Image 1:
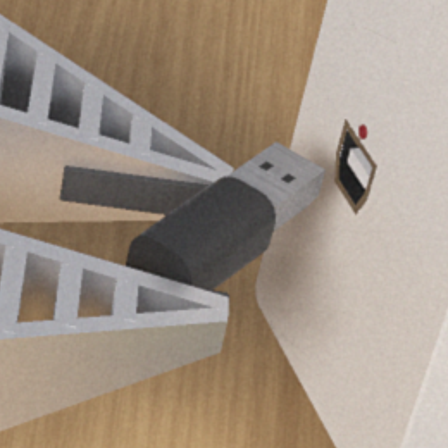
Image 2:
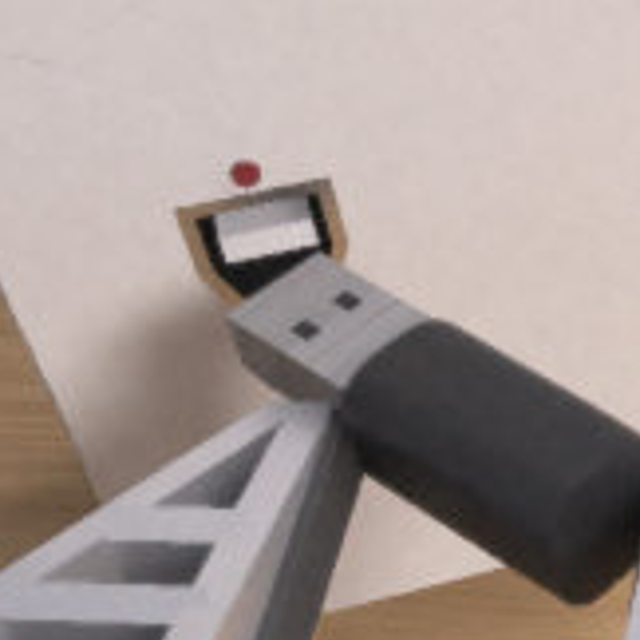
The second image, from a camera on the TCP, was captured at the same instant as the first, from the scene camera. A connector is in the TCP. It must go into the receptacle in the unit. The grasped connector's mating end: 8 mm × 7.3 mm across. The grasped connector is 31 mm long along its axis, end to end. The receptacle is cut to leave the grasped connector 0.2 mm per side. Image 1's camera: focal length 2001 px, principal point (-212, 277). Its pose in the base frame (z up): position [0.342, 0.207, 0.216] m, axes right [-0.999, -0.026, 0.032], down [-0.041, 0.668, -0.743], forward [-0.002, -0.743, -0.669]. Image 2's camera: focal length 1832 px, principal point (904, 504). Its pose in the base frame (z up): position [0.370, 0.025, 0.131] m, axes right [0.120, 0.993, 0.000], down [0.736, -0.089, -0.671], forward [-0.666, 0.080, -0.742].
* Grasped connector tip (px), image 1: (296, 175)
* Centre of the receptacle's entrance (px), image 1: (353, 170)
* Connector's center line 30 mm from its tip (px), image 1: (160, 273)
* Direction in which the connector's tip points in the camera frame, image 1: [0.71, -0.44, 0.54]
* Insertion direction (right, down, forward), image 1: [0.98, -0.11, 0.17]
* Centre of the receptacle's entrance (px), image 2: (270, 248)
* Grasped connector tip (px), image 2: (284, 322)
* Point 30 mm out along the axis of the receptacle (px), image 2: (329, 552)
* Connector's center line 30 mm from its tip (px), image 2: (605, 519)
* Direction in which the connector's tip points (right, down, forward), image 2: [-0.80, -0.44, 0.41]
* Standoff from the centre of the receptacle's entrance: 8.3 mm
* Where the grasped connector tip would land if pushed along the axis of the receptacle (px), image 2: (269, 247)
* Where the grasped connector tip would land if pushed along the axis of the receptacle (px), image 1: (353, 169)
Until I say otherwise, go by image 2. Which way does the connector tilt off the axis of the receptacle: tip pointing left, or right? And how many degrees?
Left, 33°
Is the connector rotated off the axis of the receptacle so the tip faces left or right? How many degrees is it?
Left, 33°
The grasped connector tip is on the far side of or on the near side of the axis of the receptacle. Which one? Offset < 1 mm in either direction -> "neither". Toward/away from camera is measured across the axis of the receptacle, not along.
neither
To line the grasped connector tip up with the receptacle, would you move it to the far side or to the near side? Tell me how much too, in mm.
0.0 mm
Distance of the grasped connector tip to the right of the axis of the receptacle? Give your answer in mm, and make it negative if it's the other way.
-0.1
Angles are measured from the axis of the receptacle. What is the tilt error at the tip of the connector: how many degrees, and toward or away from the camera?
4° away from the camera
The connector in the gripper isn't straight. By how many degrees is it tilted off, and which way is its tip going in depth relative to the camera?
4°, tip away from the camera
